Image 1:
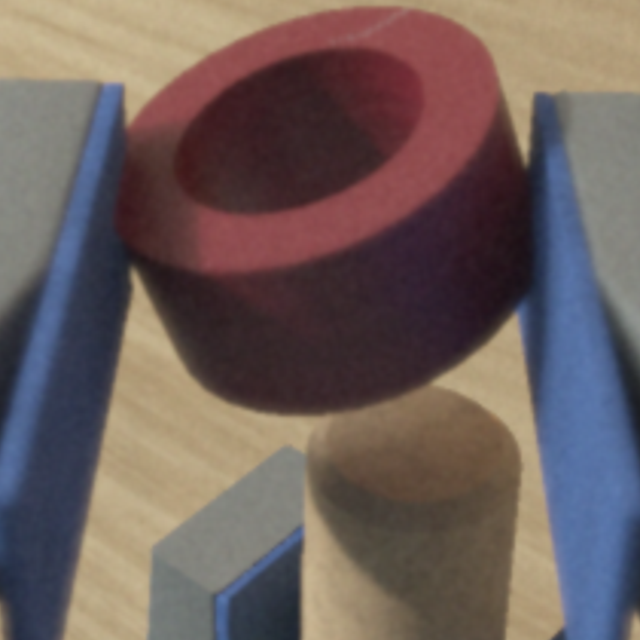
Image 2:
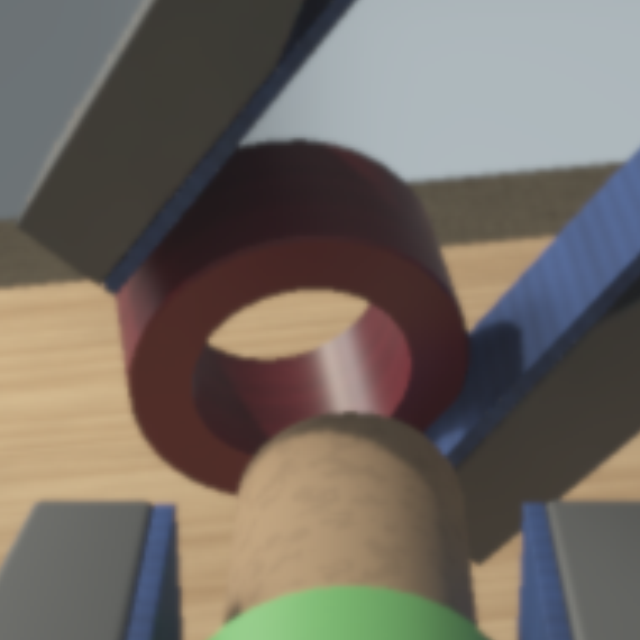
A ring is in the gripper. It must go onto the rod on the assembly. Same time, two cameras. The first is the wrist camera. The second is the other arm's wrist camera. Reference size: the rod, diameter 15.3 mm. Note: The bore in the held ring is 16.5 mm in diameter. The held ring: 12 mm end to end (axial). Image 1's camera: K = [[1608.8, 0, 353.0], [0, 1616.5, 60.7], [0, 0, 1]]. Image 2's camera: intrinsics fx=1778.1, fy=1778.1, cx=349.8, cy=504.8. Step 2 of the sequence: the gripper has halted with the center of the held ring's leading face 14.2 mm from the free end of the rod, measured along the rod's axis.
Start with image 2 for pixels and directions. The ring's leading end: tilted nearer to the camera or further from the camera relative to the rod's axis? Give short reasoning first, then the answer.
Leading end at [302, 379]
10 mm back along its center line: [281, 296]
If it were straight, that would be at [305, 326]
The difference has a component of 32.8 px nearer to the camera
At about 11.84 px/mm, that's 32.8 / 11.84 = 2.8 mm
Its tail end leans asin(2.8 / 10) = 16° that way, so its leading end points further from the camera
So: further

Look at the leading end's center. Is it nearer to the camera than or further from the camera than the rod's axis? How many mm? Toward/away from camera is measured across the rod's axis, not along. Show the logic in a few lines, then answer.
Image 2: leading end at [302, 379], rod at [350, 504]
Image 1: leading end at [354, 270], rod at [414, 439]
Let g be the gap along the axis, d the offset away from image 2's camera, and s the offset to the right in image 2
s ≈ -3.7 mm
In image 2 it looks 9.3 mm out along the axis: 0.48 g - 0.88 d - 0.03 s = 9.3
In image 1 it looks 10.6 mm out along the axis: 0.76 g + 0.54 d - 0.36 s = 10.6
Solving: g = 14.1 mm, d = -2.7 mm
So: 2.7 mm nearer
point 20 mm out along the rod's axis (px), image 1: [428, 197]
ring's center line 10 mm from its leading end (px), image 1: [309, 154]
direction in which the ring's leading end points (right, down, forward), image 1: [0.29, 0.79, 0.53]
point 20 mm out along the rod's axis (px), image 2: [350, 381]
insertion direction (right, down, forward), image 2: [0.00, 0.48, -0.88]
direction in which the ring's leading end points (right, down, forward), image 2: [0.18, 0.70, -0.69]
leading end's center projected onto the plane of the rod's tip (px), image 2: [297, 466]
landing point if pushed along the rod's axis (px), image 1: [349, 437]
